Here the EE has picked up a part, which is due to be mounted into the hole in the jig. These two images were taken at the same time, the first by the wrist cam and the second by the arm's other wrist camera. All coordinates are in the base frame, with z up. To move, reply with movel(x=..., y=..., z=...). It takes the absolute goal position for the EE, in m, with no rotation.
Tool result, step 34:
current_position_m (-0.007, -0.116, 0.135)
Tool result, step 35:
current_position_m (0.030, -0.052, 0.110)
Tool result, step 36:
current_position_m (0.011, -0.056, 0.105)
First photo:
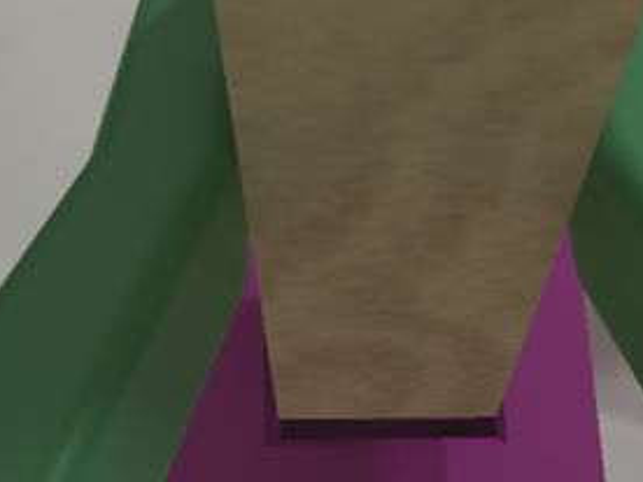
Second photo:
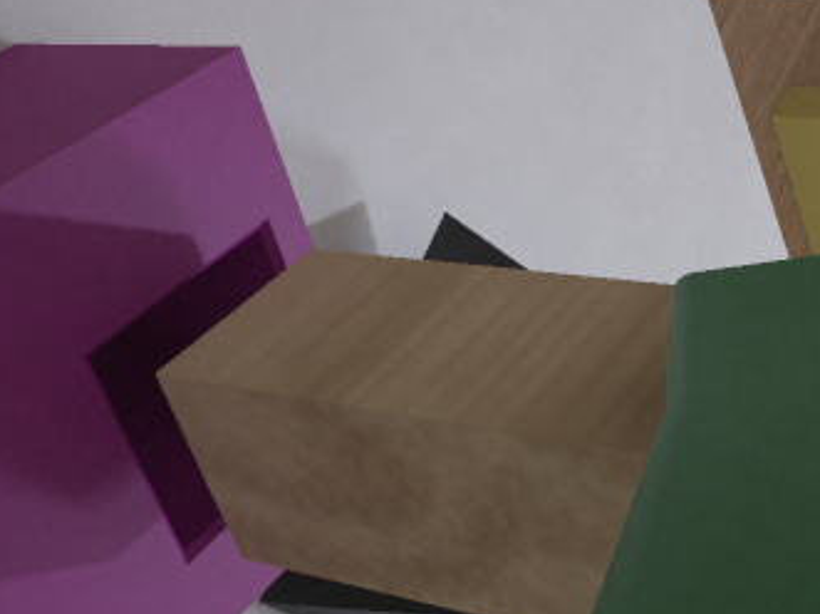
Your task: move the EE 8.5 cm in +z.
movel(x=0.011, y=-0.056, z=0.190)
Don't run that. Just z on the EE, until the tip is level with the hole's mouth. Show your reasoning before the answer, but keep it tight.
Now at (0.011, -0.056, 0.105)
Move by (0.000, 0.000, -0.008)
x: 0.011 + 0.000 = 0.011
y: -0.056 + 0.000 = -0.056
z: 0.105 - 0.008 = 0.097
So: movel(x=0.011, y=-0.056, z=0.097)
